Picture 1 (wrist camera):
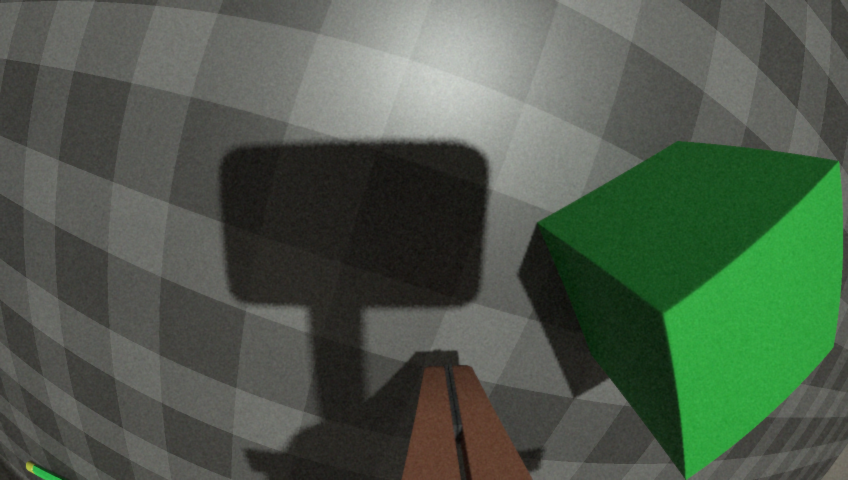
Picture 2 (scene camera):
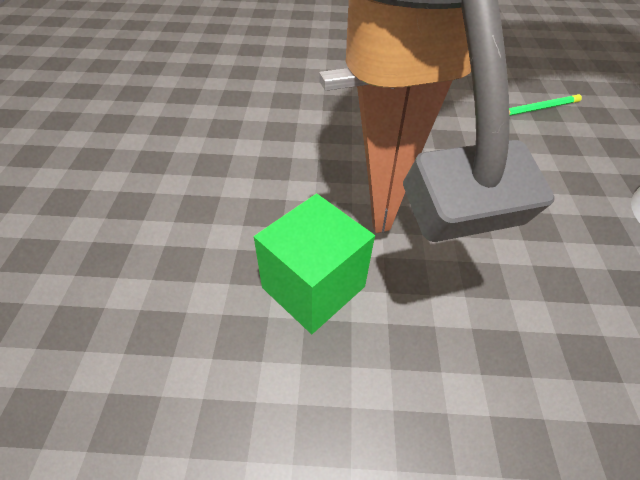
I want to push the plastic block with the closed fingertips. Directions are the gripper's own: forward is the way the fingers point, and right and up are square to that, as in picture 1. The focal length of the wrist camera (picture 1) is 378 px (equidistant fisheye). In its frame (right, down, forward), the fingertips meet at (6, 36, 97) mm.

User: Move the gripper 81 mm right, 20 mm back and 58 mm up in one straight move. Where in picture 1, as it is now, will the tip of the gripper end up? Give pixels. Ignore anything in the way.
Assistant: (783, 184)

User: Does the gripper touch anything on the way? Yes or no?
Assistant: Yes

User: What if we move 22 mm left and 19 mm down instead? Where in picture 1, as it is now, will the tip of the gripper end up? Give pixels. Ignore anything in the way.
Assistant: (371, 423)

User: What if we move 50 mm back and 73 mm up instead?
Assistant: (532, 28)

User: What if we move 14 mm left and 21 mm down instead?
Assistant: (396, 427)
